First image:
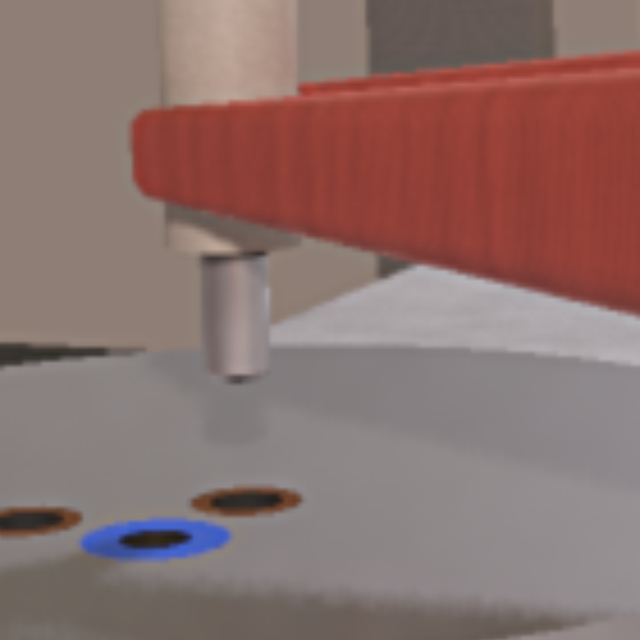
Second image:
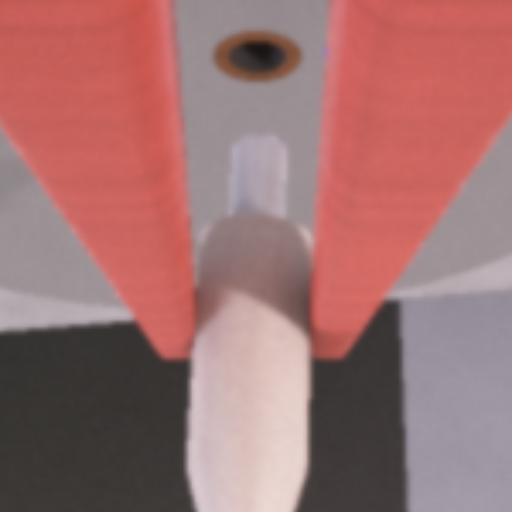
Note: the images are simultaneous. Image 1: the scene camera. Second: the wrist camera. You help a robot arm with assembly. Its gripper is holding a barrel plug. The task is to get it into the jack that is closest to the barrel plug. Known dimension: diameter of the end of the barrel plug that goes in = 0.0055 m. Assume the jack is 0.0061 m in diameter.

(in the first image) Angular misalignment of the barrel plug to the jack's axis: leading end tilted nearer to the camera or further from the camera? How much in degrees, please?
Nearer, 2°
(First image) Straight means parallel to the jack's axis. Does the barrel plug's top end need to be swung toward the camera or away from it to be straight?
The top end needs to be swung toward the camera.
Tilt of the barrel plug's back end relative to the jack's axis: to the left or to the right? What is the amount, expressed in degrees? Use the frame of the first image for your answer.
Right, 1°
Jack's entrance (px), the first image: [246, 501]
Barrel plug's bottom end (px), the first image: [236, 378]
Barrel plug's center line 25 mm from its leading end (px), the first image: [228, 71]
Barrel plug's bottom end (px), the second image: [259, 143]
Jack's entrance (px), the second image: [257, 56]
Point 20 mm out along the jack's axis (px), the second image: [258, 228]
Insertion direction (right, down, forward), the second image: [-0.01, -0.93, 0.37]
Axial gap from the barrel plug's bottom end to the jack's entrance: 10.2 mm
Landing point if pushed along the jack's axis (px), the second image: [259, 57]
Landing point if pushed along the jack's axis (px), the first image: [243, 501]
